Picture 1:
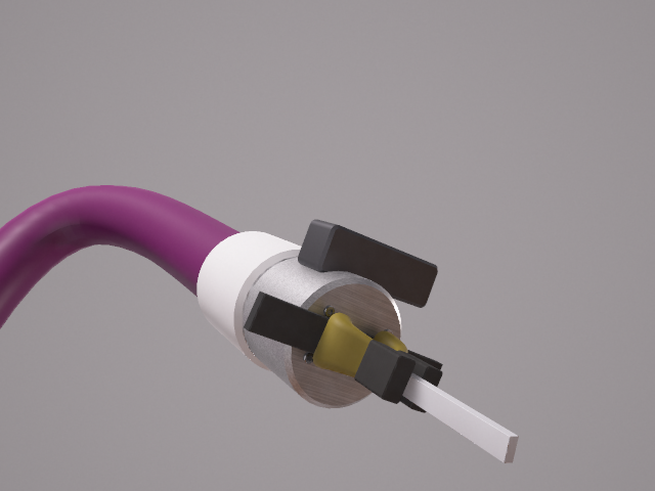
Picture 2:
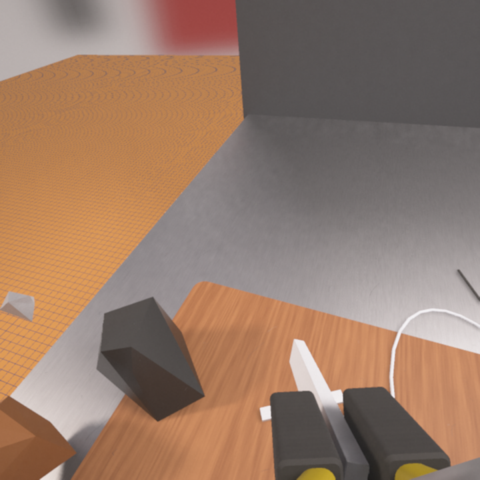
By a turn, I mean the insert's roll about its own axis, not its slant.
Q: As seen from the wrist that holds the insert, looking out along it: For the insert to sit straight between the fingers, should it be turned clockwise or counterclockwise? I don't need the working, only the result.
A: Counterclockwise

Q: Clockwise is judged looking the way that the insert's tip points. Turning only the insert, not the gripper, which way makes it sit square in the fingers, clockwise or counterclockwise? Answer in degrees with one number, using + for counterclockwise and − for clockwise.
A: 15

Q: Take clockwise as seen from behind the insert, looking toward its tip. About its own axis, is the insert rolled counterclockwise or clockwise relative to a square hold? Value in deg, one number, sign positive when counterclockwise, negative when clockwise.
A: -15

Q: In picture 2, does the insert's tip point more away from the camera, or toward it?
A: Away

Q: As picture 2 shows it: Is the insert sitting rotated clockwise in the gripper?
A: Yes
